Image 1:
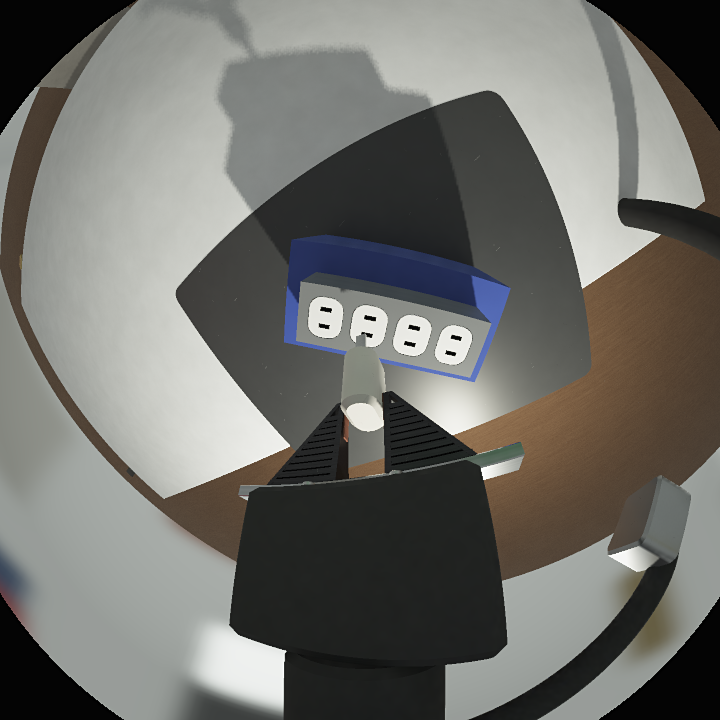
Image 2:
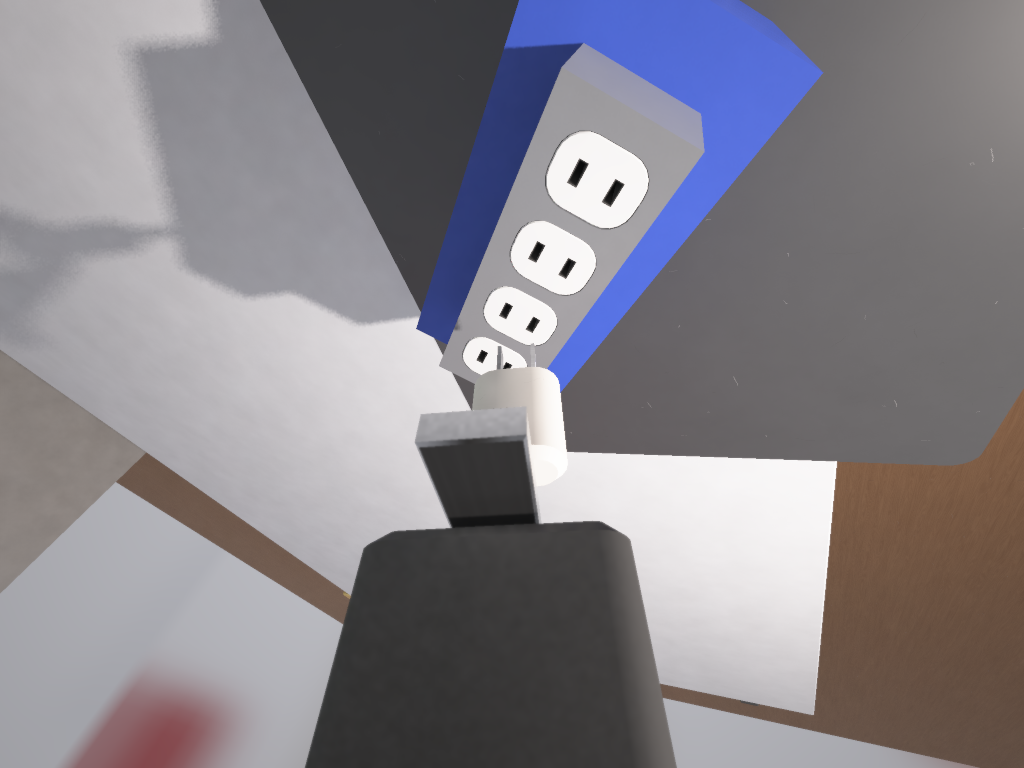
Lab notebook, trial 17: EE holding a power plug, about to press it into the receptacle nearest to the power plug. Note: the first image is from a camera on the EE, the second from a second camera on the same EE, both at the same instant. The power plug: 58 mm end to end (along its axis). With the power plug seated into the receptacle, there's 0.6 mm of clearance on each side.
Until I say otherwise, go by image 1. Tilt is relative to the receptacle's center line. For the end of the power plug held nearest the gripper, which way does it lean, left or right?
right
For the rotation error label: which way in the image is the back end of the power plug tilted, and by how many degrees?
Right, 9°
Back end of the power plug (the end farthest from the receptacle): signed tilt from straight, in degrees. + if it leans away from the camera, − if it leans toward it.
12°
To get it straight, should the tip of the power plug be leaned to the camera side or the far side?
Lean it 12° to the far side.
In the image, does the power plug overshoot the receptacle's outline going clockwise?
No.
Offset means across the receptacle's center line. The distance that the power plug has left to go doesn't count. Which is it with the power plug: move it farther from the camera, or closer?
Move it closer to the camera, 4.0 mm.
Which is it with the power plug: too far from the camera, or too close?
Too far from the camera, 4.0 mm.
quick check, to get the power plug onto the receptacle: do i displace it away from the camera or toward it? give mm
toward the camera, 4.0 mm
